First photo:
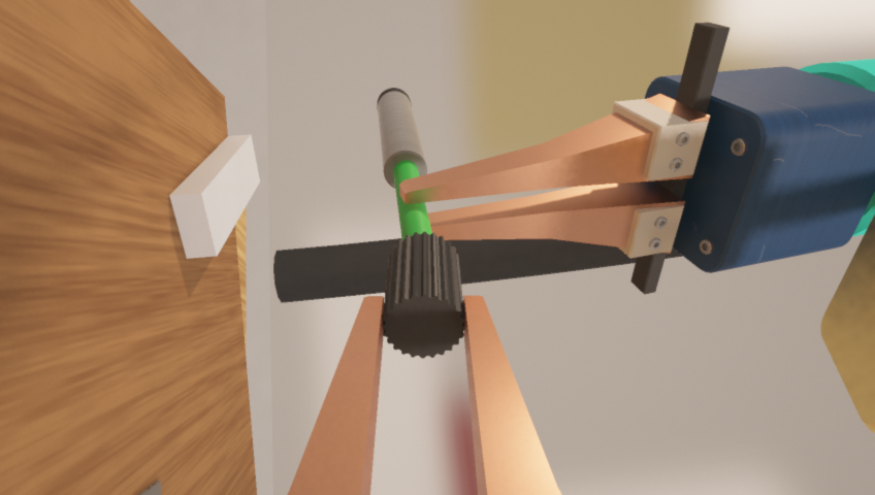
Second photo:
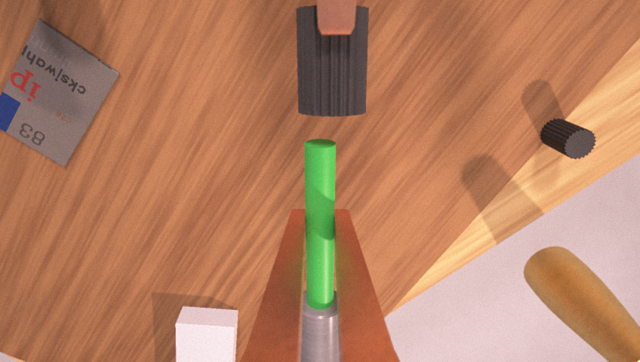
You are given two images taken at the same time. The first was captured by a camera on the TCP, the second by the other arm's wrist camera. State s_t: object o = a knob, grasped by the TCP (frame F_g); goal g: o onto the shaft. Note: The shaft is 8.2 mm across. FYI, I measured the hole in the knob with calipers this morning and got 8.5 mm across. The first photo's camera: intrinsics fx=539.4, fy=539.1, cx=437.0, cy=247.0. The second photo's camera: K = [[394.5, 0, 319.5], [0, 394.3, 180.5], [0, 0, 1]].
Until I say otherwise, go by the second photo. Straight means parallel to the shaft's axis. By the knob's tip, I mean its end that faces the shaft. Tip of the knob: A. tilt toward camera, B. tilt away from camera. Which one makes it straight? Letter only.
B

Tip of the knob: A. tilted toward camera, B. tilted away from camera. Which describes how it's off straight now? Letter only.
A

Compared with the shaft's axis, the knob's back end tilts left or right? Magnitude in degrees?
0 degrees

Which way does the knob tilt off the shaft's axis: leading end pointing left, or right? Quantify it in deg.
0 degrees

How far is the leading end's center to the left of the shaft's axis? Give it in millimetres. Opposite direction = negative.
-3.0

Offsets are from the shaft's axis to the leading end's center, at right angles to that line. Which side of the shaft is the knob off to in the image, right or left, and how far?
Right, 3.0 mm
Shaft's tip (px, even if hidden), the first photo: x=420, y=253
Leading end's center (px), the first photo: x=423, y=261
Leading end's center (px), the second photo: x=331, y=112
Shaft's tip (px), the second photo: x=320, y=143
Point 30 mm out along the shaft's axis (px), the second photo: x=320, y=18
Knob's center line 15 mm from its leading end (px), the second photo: x=332, y=49
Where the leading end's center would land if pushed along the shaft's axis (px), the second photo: x=331, y=143
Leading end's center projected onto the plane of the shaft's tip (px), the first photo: x=420, y=243
